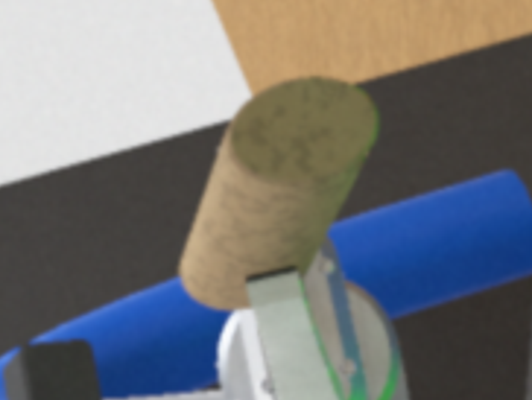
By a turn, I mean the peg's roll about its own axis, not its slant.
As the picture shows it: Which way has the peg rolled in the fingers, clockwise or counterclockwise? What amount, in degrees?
counterclockwise, 10°
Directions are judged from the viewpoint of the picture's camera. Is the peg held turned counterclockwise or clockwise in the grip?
counterclockwise
